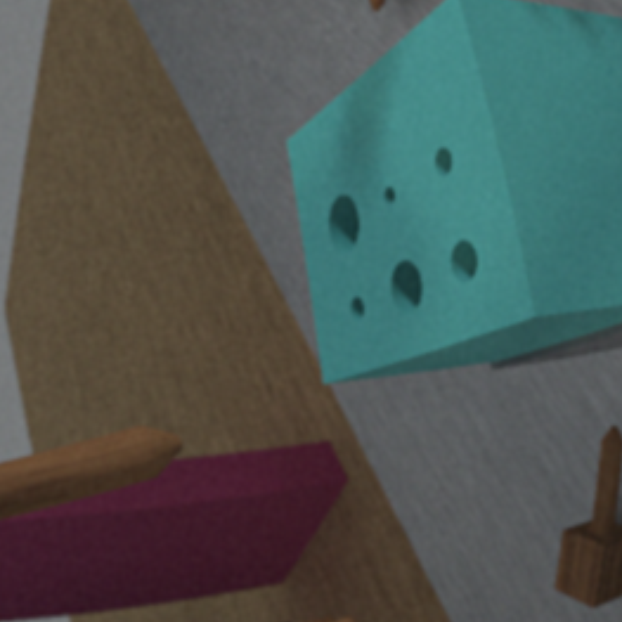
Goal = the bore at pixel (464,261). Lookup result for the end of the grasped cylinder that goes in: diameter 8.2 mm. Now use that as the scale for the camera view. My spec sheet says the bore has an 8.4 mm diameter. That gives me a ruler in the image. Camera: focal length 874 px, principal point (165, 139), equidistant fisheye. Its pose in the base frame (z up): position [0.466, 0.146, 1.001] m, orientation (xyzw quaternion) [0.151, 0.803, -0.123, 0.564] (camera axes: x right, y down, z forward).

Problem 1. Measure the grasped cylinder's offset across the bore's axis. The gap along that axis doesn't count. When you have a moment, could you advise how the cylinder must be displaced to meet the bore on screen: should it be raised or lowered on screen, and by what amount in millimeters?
Raised, 26.6 mm
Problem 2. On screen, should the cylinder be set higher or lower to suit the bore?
higher
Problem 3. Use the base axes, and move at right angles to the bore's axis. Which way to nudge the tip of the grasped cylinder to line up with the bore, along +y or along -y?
-y
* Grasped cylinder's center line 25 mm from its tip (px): (16, 487)
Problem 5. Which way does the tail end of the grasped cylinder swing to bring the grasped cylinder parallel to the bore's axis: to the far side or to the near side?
Near side
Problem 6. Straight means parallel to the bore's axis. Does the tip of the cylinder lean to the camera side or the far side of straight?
It leans to the camera side, by 10°.
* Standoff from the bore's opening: 66.0 mm
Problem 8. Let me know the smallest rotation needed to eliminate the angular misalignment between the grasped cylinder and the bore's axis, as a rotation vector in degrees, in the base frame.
[11, -11, 0]
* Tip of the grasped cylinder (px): (180, 441)
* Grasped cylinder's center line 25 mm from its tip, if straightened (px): (12, 454)
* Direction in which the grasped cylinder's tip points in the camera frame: [0.95, -0.22, 0.22]
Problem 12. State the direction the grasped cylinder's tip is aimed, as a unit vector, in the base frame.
[-0.20, -0.19, -0.96]
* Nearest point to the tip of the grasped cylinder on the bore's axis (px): (144, 274)
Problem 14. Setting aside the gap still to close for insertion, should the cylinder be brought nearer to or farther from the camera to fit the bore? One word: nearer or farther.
farther
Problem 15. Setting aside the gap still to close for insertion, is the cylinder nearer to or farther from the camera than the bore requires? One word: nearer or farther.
nearer
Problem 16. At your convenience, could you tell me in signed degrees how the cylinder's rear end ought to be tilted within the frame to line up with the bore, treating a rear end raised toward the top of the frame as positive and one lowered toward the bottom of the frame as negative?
+13°
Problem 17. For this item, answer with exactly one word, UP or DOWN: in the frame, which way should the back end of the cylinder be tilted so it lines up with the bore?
UP
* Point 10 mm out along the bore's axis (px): (423, 263)
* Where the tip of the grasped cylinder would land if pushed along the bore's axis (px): (517, 394)
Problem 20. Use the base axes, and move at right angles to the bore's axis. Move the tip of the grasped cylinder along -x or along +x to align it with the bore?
+x
